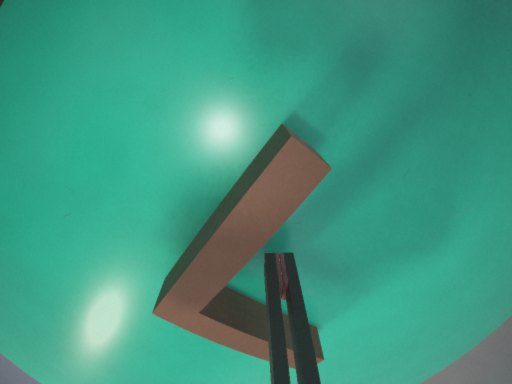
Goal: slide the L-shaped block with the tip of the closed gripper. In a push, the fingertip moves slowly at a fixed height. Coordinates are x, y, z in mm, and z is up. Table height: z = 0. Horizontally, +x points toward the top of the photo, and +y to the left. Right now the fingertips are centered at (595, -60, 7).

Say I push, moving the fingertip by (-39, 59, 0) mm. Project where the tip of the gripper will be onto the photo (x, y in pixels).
(177, 309)

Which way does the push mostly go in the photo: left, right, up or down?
left

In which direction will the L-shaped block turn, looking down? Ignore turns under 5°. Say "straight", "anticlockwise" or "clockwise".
straight
